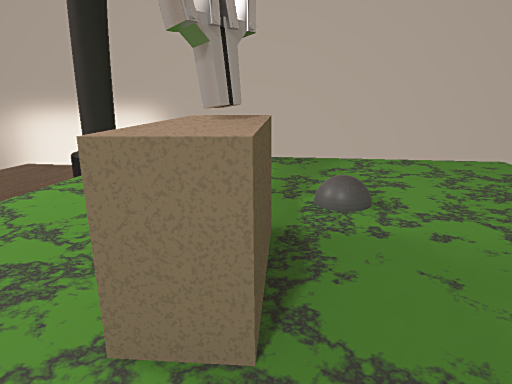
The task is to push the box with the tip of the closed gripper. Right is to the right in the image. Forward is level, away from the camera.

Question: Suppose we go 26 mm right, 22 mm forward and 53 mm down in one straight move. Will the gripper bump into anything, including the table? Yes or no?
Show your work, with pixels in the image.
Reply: Path of the gripper's tip: (222, 106) to (267, 185)
Height above the table: 95 mm to 42 mm
After 9 mm, a finger hits the box at (219, 119).
Answer: Yes
